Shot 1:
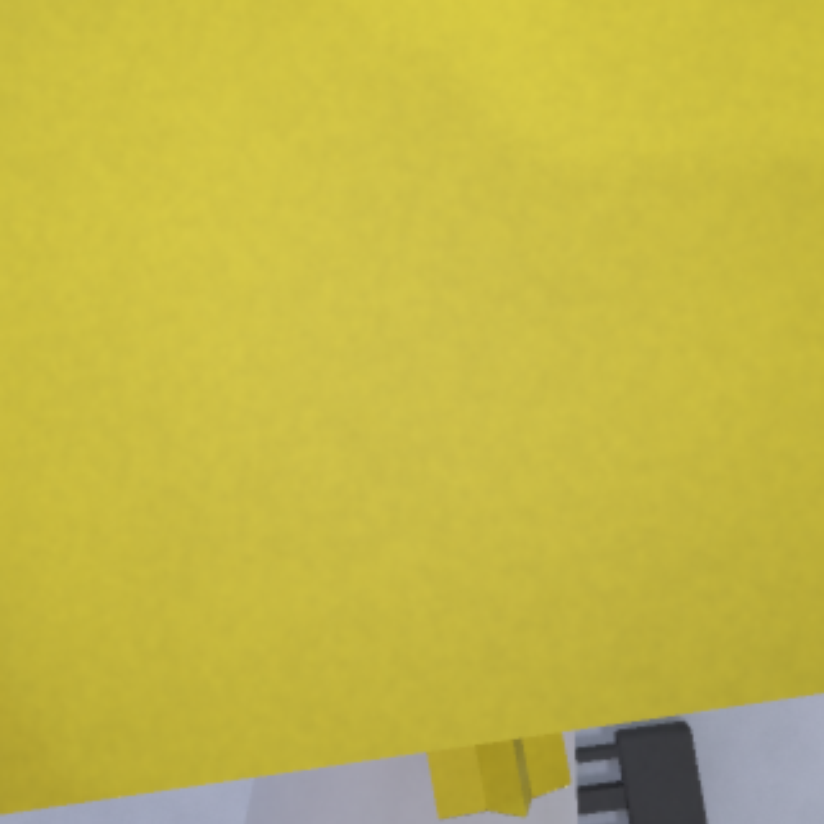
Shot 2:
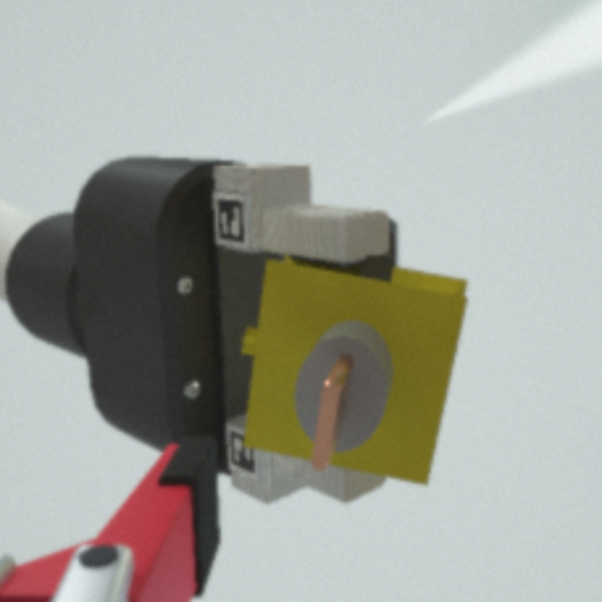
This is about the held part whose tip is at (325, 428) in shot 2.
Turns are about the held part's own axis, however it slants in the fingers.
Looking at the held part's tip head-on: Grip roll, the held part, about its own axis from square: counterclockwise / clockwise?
clockwise
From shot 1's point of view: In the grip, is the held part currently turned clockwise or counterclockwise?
counterclockwise
